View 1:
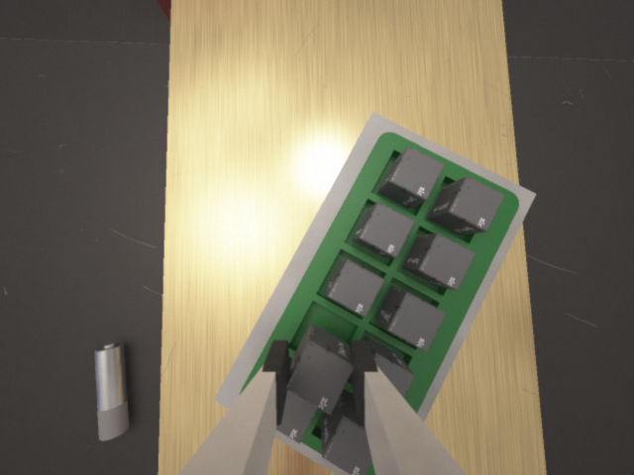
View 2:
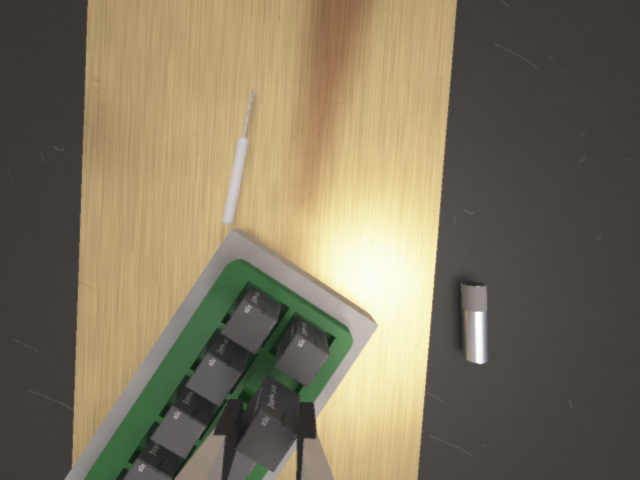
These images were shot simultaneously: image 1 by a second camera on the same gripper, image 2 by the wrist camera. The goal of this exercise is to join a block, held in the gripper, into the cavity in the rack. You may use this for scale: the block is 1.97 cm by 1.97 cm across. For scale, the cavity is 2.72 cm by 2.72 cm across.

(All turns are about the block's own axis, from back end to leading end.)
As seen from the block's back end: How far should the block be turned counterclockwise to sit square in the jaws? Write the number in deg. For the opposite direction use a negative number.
29
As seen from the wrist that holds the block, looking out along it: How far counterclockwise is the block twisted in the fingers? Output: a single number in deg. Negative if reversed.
-29
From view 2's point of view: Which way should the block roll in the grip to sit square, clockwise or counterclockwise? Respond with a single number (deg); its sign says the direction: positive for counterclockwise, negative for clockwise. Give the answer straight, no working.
29
